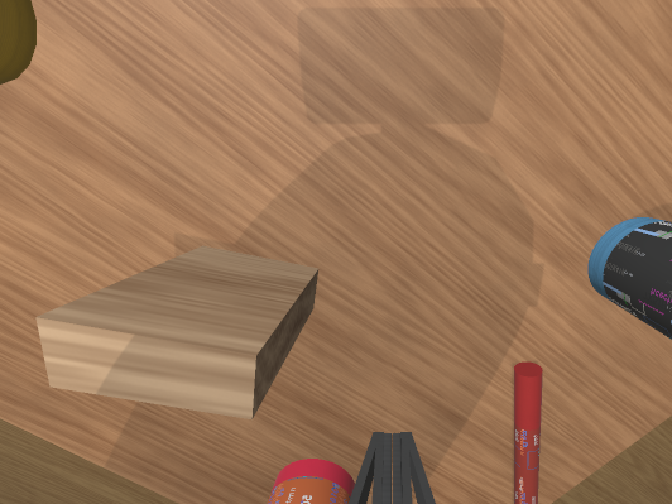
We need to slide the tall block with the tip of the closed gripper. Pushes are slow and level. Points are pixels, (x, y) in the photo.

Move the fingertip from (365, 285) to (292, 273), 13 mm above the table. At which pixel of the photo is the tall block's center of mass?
(221, 311)

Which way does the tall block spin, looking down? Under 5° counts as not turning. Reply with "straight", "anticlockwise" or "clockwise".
anticlockwise
